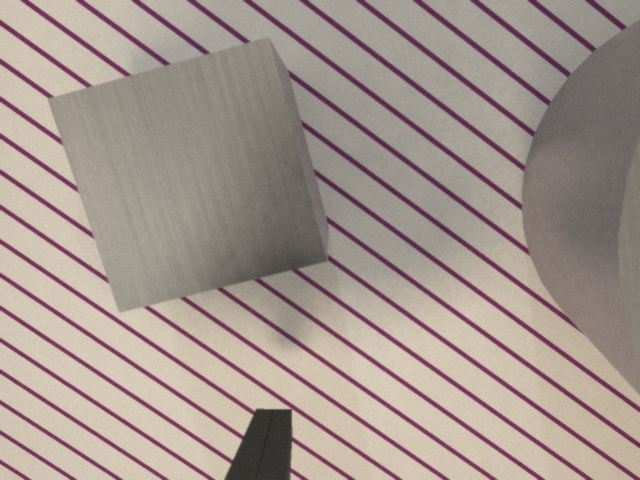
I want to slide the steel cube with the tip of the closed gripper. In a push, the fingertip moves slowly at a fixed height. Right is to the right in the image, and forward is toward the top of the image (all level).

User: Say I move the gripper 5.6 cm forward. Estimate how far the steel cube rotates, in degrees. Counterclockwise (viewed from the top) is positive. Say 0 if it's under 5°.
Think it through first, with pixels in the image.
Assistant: The push goes from [274, 419] to [272, 190].
In the image, it goes mostly up.
The center of mass is at [214, 175]. Projected to the push's height, it's at [205, 177].
The push's line passes right of the center of mass.
Pushing up, right of the center of mass, turns it counterclockwise.
Answer: 25
